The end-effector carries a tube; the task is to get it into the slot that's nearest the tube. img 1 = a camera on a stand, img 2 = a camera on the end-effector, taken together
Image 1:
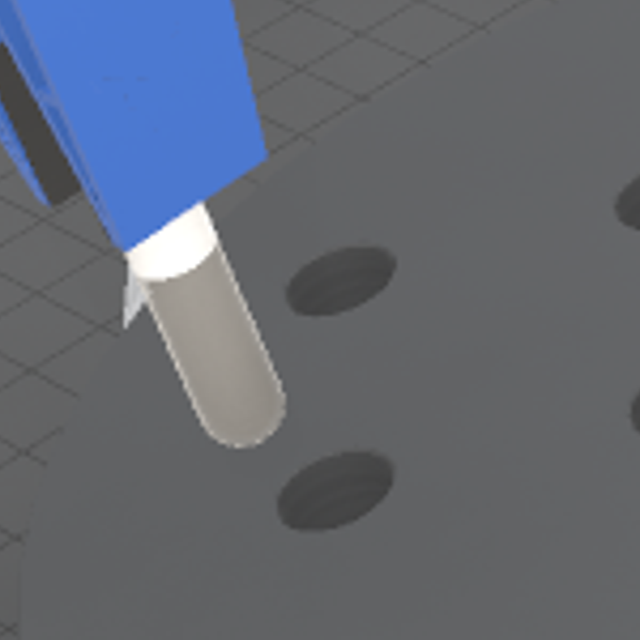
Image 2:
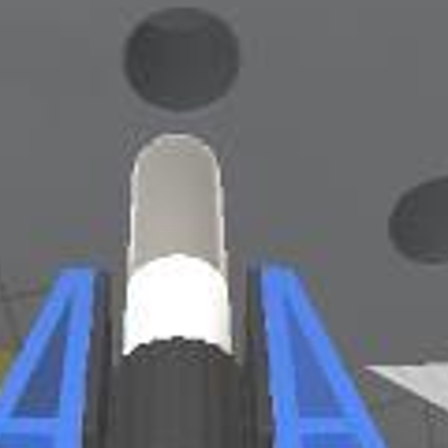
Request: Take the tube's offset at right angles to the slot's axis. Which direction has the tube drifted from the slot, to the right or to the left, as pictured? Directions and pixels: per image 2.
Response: It has drifted to the left.
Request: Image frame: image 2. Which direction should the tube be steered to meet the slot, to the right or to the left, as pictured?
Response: It should be steered to the right.
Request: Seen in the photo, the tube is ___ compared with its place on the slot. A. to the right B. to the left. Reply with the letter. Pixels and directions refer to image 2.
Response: B
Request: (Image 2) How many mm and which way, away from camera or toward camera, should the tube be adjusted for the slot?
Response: 5.3 mm toward the camera.
